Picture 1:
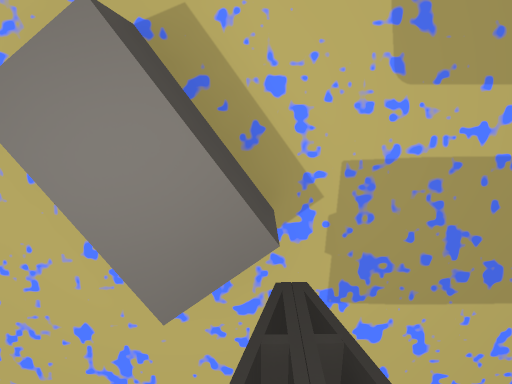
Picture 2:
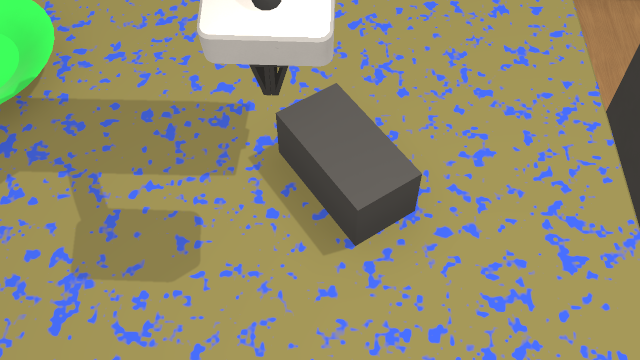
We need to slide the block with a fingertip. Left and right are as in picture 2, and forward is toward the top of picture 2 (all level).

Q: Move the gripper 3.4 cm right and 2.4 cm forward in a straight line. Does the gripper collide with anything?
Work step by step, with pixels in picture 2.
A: Path of the gripper's tip: (272, 87) to (323, 61)
Height above the table: 4.7 cm to 4.7 cm
Nothing is in the way.
Answer: No.
